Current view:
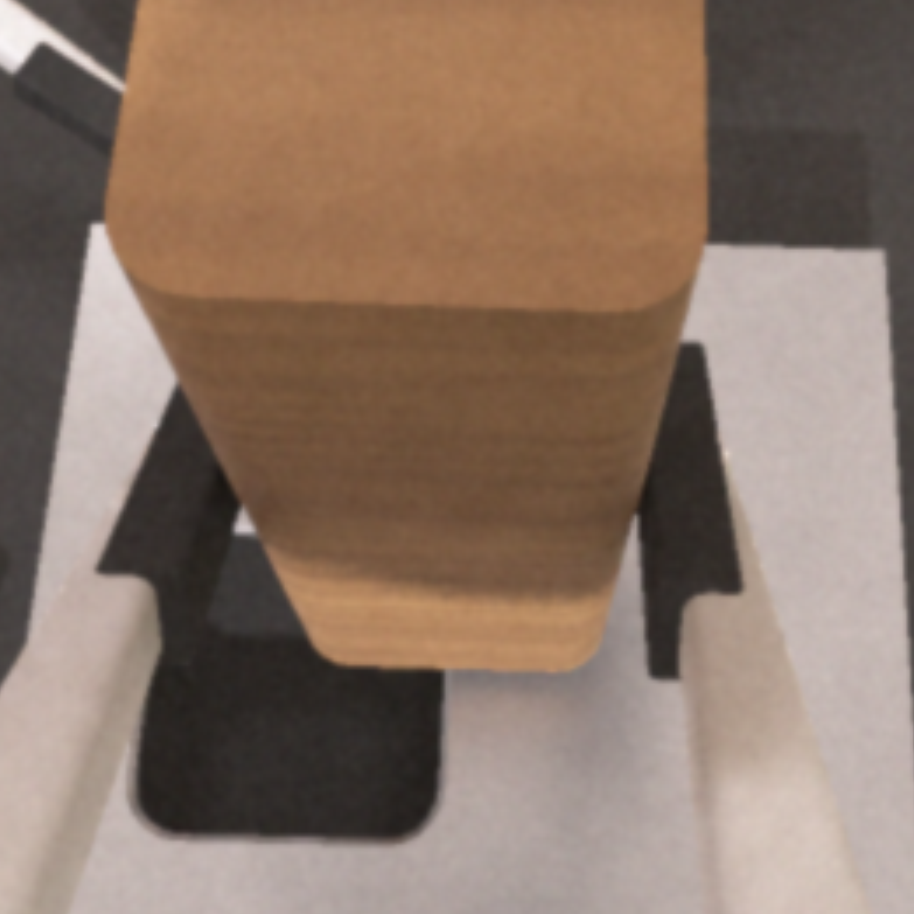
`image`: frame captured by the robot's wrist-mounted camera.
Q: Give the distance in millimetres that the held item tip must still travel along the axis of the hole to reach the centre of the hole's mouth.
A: Unclear from nearly end-on: roughly 0 to 15 mm. A look from the side would help.

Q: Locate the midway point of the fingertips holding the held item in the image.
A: [452, 374]

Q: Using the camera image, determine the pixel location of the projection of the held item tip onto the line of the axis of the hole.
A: [286, 668]

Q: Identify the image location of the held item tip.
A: [461, 522]

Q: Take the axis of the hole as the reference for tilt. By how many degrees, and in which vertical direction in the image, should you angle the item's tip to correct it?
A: 2.1° up

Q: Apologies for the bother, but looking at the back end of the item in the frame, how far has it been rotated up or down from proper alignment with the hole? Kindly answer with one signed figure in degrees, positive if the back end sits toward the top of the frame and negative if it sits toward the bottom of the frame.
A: +2.1°

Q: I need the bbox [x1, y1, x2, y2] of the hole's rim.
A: [125, 528, 452, 840]

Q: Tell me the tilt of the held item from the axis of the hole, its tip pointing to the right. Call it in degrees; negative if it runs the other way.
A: -0.3

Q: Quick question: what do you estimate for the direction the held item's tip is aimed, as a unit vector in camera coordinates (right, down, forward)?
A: [-0.04, 0.42, 0.91]

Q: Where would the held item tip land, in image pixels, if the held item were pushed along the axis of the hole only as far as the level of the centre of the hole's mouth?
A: [463, 538]

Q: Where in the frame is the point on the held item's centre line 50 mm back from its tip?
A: [448, 371]

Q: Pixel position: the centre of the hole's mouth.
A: [295, 678]

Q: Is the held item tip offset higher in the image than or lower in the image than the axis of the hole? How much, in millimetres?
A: higher, 18.0 mm

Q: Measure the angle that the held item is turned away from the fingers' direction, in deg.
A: 52.5°

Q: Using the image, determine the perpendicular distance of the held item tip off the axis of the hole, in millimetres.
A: 27.2 mm
